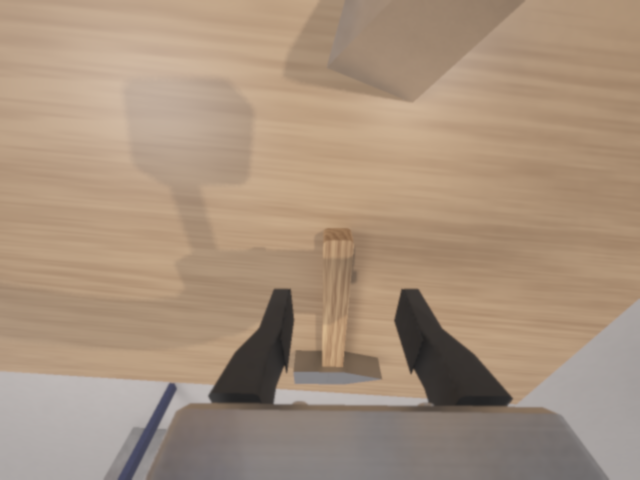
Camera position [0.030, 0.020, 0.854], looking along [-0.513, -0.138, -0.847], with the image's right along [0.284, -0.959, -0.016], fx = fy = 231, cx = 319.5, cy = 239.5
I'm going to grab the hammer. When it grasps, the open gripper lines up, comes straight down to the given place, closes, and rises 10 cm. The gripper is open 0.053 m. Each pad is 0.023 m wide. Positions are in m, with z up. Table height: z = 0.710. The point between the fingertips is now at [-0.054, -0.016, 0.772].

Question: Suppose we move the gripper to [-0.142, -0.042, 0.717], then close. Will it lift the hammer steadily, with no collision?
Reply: Yes.

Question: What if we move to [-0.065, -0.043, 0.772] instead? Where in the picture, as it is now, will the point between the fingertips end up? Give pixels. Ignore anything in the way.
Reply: [385, 328]

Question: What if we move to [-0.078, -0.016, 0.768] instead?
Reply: [330, 327]

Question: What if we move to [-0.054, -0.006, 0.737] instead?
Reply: [324, 258]

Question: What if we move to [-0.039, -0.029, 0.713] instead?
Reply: [362, 230]

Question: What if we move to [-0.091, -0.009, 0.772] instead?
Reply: [311, 344]

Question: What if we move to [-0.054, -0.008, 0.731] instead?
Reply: [328, 254]

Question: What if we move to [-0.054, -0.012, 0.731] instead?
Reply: [334, 255]

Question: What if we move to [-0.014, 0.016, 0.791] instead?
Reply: [298, 248]
